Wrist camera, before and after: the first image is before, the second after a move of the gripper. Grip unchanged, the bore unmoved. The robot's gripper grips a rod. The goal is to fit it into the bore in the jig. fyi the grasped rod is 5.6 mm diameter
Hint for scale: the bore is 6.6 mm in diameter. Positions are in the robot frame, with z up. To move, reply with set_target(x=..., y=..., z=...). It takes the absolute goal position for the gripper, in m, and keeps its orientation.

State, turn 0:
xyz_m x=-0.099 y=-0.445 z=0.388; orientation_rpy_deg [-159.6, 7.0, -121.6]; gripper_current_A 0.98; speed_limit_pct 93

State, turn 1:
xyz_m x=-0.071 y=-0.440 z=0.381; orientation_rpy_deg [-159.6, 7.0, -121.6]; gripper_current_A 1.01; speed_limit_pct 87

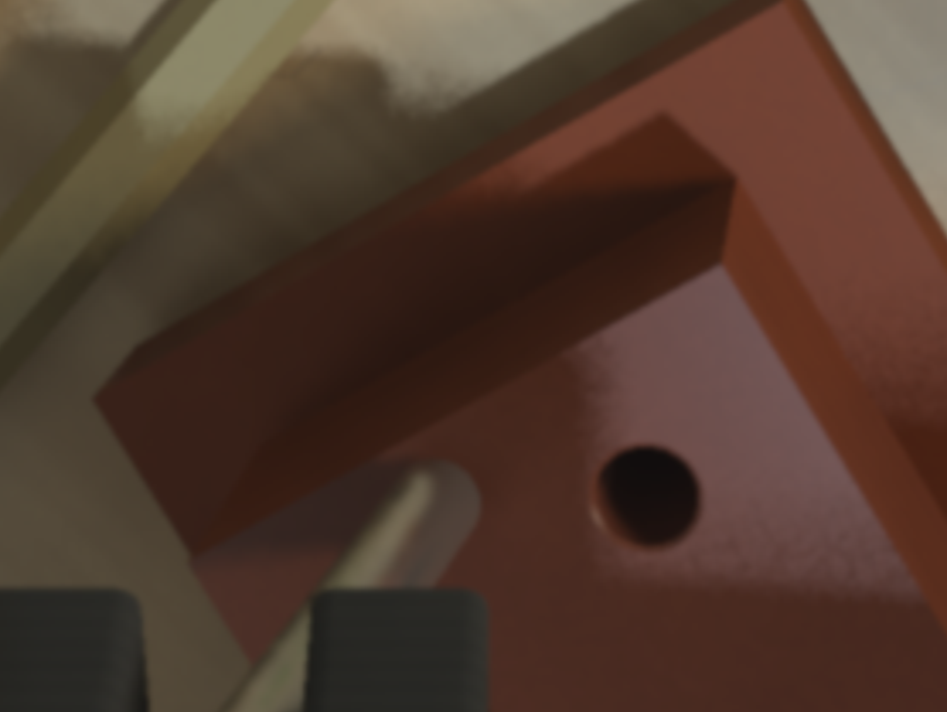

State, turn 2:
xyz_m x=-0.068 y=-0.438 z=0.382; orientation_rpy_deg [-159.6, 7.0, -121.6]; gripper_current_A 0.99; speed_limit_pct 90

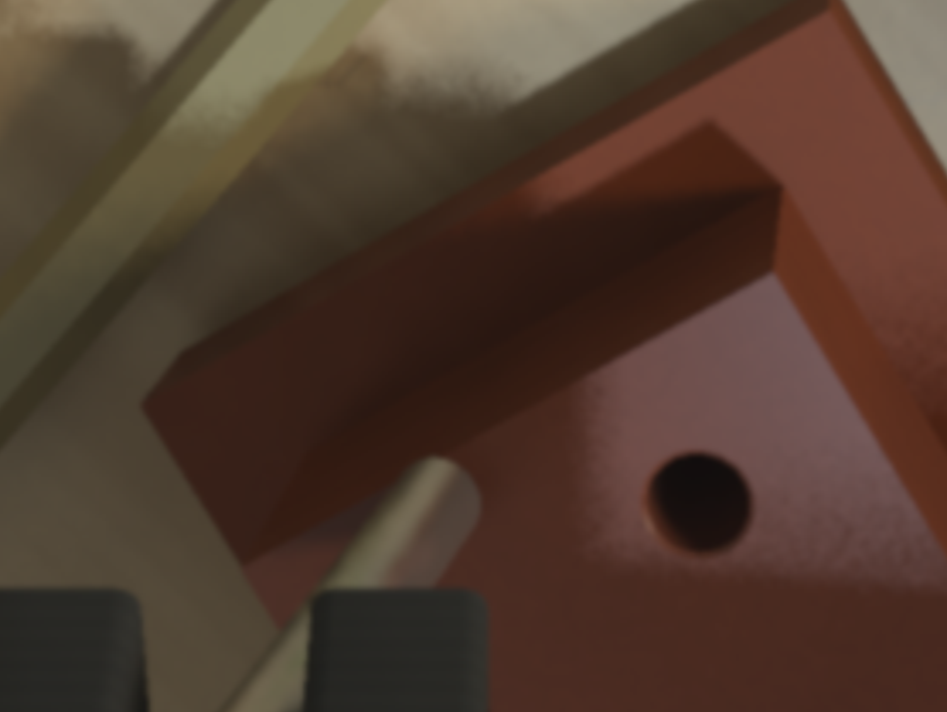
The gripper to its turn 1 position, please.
set_target(x=-0.071, y=-0.440, z=0.381)

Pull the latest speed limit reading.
90%
